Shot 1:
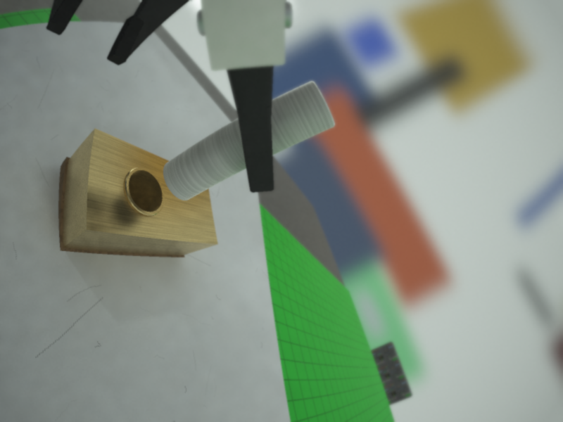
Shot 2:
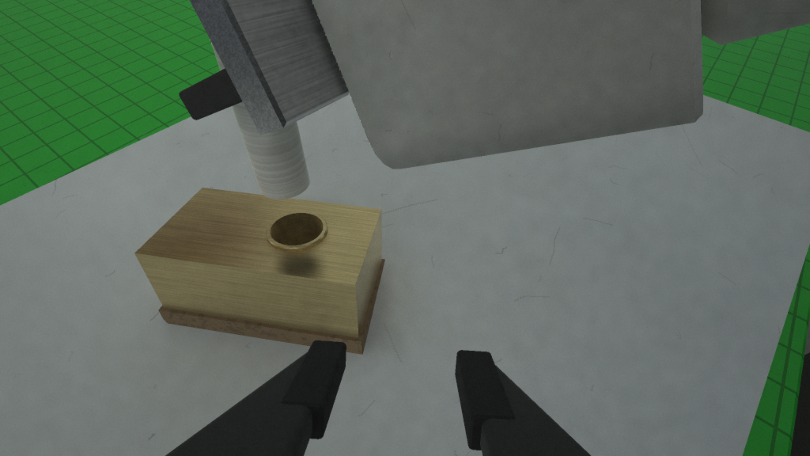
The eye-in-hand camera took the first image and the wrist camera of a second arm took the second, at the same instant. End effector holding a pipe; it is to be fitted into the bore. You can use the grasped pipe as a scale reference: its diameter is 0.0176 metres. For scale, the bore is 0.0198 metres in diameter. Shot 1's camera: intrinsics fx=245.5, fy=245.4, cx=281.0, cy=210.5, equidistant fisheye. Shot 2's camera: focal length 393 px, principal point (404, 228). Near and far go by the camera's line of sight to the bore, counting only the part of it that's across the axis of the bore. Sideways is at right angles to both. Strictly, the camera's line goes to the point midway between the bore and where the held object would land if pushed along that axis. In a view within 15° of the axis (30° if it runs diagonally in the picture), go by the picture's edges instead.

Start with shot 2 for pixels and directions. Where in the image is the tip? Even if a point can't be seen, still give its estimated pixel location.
(285, 183)
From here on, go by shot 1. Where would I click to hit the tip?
(178, 180)
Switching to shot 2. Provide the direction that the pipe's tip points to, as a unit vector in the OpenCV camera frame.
[0.01, 0.73, 0.68]
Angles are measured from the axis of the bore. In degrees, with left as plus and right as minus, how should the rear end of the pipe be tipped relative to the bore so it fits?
-4°
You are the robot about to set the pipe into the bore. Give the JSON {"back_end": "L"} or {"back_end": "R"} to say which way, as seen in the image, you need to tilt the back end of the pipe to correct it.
{"back_end": "R"}
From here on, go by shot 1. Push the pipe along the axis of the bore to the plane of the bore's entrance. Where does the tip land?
(150, 196)
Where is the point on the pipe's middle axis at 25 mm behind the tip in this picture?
(228, 151)
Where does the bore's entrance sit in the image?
(146, 190)
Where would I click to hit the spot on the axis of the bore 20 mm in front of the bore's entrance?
(176, 172)
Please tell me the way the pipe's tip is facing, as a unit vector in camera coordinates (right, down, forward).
[-0.89, 0.38, 0.26]
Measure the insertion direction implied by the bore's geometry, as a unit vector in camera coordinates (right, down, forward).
[-0.90, 0.31, 0.31]
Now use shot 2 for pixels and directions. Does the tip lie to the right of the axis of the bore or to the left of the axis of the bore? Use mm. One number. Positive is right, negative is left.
-1.4
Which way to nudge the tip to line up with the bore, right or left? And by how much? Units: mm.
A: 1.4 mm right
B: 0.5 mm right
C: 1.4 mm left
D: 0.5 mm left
A
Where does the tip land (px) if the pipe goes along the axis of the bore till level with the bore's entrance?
(292, 224)
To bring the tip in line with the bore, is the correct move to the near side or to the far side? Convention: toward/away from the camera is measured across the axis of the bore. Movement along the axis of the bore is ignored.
Near side
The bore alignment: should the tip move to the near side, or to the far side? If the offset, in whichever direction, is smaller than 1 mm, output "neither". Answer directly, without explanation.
Near side
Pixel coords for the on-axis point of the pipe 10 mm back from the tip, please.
(278, 160)
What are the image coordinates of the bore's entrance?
(296, 228)
